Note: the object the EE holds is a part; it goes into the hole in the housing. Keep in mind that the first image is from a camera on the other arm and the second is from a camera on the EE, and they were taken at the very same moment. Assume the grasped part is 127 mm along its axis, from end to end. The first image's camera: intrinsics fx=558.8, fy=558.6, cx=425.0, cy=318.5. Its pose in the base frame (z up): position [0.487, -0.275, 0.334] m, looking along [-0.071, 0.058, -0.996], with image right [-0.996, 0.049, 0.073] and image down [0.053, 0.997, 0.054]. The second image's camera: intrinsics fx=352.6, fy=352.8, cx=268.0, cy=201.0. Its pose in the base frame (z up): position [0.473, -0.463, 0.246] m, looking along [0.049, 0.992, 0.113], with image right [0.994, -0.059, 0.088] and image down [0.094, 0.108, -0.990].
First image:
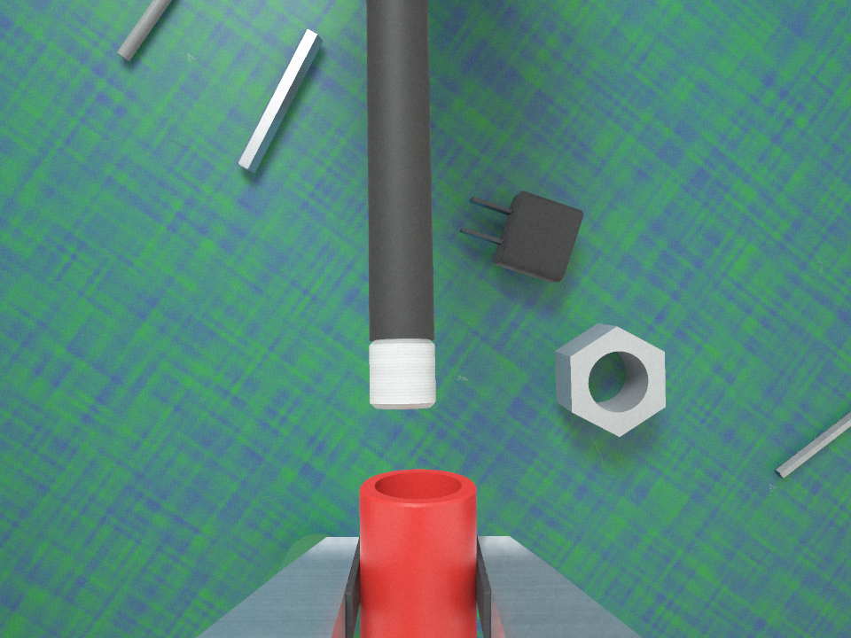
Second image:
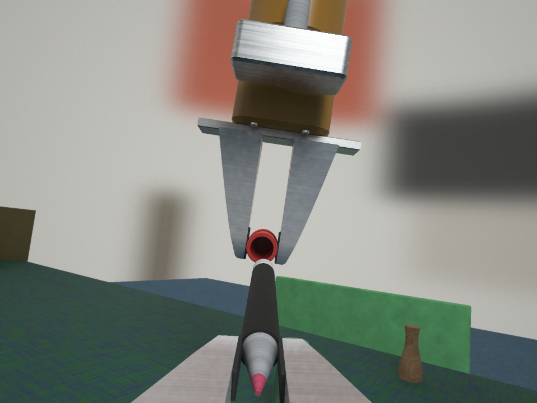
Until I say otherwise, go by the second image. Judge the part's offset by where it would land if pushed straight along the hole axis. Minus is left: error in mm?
1.2 mm
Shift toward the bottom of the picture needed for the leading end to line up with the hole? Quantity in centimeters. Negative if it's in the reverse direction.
-1.15
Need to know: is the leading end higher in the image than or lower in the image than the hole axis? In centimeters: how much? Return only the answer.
1.15 cm lower
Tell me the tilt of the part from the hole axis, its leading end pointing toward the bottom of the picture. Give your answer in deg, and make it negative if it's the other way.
-6
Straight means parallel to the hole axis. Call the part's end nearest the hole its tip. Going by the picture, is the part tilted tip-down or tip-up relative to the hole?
tip-up
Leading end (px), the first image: (402, 407)
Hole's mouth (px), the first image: (418, 484)
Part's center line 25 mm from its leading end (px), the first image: (401, 276)
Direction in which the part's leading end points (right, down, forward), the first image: [0.02, 1.00, -0.09]
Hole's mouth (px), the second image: (261, 248)
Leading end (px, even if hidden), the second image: (263, 269)
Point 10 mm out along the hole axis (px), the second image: (261, 249)
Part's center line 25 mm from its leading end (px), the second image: (263, 279)
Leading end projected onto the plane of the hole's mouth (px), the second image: (263, 266)
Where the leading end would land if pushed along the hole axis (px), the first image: (403, 466)
